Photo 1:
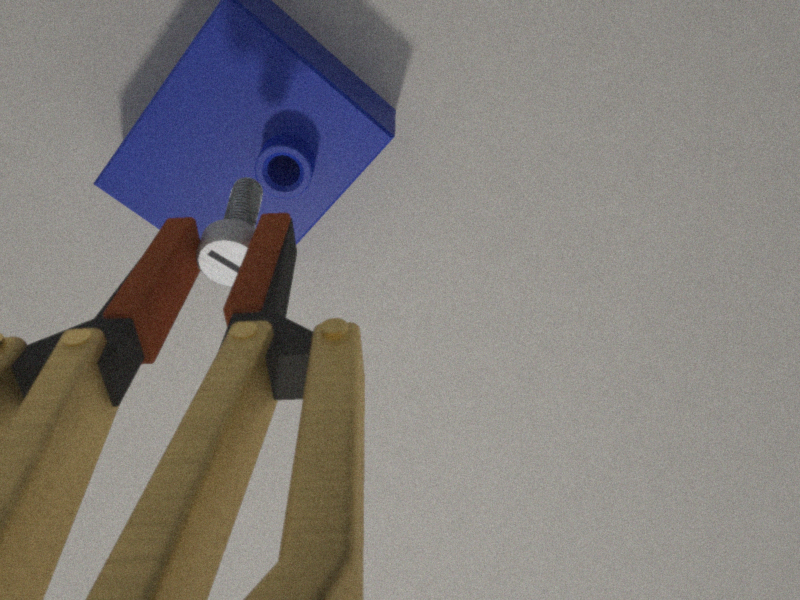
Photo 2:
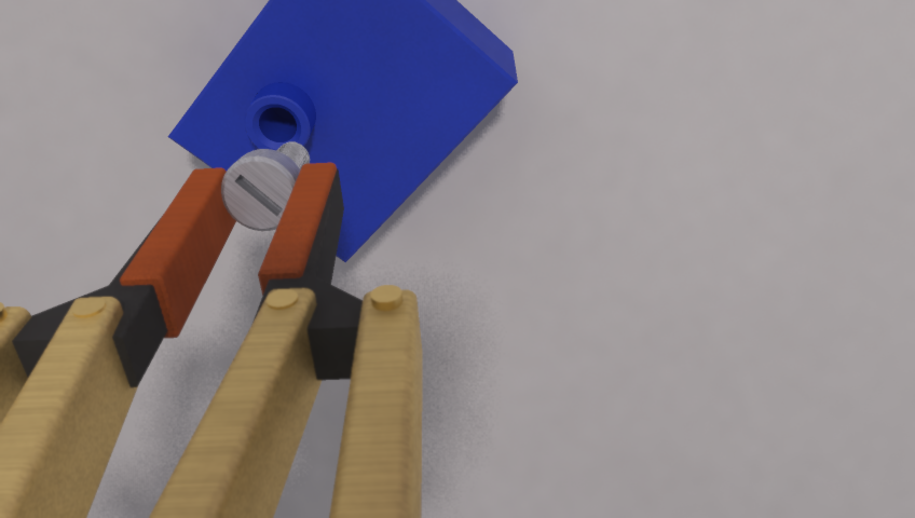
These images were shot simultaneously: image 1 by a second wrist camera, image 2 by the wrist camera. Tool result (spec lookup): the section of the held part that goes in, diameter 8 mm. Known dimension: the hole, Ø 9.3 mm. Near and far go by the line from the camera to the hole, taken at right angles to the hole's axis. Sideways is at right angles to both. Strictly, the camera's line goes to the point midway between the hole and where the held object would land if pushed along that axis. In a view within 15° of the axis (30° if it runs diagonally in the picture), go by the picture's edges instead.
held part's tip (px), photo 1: [248, 189]
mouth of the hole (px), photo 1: [283, 172]
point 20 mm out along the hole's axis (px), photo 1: [271, 201]
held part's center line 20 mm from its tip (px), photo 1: [236, 236]
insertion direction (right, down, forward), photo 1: [0.00, -0.53, 0.85]
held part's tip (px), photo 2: [293, 158]
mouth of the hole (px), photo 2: [276, 127]
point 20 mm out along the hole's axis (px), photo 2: [258, 161]
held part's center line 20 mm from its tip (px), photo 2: [272, 181]
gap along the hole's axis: 15.3 mm
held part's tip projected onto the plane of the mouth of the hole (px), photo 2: [304, 132]
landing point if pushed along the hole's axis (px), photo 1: [258, 167]
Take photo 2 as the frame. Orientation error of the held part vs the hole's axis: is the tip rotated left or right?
right
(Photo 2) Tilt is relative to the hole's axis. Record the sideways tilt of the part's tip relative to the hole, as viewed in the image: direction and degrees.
Right, 6°
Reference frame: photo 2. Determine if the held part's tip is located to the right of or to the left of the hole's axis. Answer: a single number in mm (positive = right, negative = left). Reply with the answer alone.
6.6
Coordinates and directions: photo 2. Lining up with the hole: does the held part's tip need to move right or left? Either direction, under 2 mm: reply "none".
left
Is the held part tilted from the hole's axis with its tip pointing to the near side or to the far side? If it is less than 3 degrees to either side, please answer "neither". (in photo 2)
far side
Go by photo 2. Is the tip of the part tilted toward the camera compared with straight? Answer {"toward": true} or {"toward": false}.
{"toward": false}
